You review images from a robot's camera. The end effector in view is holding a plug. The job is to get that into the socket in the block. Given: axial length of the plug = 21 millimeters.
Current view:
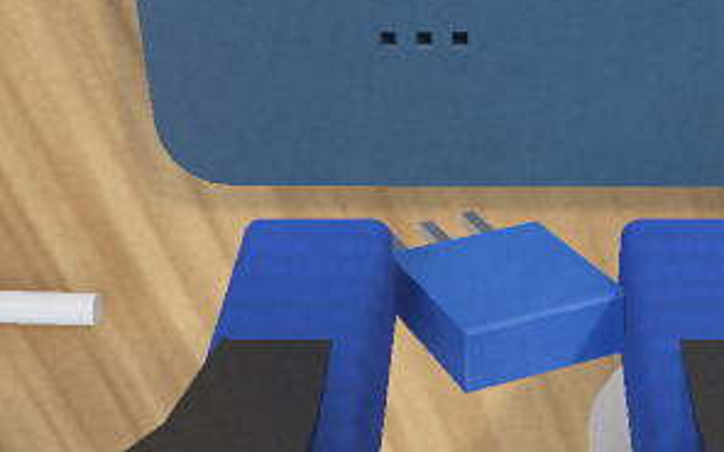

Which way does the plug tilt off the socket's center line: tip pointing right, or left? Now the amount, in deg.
23° left
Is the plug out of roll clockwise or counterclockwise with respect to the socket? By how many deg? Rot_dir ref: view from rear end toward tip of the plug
0°
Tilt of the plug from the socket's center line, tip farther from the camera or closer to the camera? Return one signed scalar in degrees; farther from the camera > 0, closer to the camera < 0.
13
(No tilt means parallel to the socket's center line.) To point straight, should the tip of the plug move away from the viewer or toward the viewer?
toward
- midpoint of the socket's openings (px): [424, 40]
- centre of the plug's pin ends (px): [425, 227]
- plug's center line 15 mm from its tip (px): [508, 304]
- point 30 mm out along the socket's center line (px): [404, 197]
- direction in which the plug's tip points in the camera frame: [-0.42, -0.33, 0.84]
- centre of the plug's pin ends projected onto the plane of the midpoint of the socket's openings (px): [443, 40]
